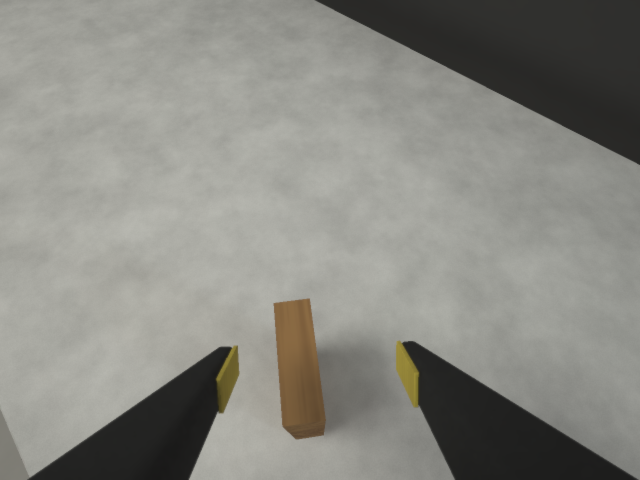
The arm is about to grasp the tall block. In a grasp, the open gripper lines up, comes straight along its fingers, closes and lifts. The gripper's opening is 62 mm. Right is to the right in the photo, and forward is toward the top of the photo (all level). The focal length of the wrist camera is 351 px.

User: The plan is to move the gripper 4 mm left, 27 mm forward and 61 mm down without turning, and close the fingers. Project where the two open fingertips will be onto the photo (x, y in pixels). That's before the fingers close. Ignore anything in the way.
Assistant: (258, 338) and (364, 335)

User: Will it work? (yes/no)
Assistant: yes

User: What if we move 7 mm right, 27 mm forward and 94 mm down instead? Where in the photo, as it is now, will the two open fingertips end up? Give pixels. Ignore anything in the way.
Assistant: (282, 353) and (375, 350)

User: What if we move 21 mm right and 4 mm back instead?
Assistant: (291, 371) and (450, 366)

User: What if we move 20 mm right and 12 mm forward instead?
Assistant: (291, 329) and (441, 325)

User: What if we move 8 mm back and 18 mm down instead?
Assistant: (244, 389) and (390, 384)
